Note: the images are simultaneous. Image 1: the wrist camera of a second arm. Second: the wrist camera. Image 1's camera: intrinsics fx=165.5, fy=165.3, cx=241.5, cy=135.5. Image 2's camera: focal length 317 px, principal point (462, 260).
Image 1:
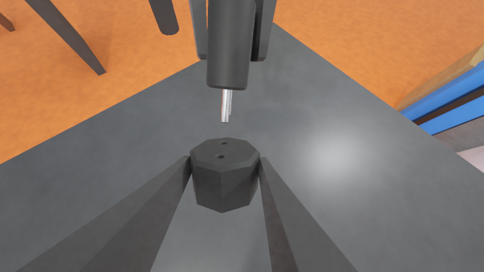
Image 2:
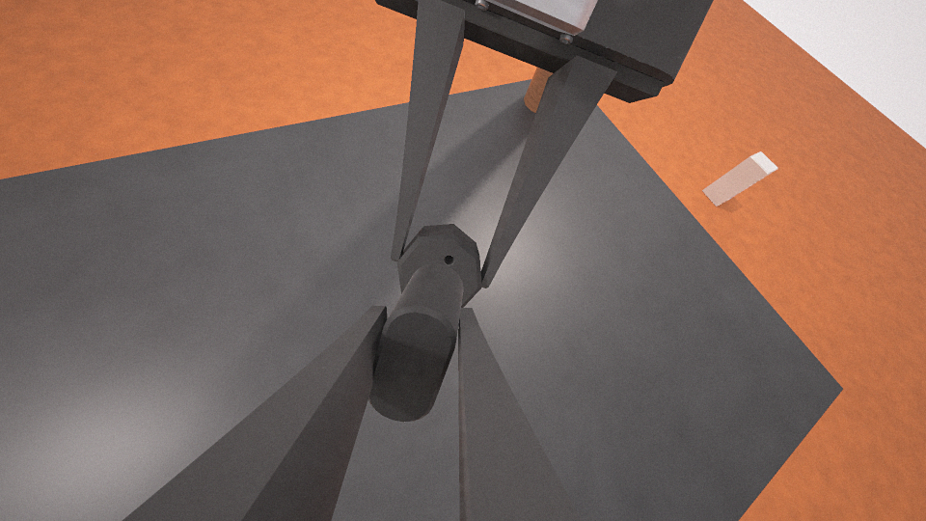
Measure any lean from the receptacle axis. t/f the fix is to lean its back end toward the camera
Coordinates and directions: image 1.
true
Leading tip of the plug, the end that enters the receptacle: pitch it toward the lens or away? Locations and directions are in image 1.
Away
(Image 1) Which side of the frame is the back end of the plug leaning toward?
Right
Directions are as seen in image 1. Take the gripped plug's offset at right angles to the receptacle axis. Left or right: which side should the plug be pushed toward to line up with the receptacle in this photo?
left
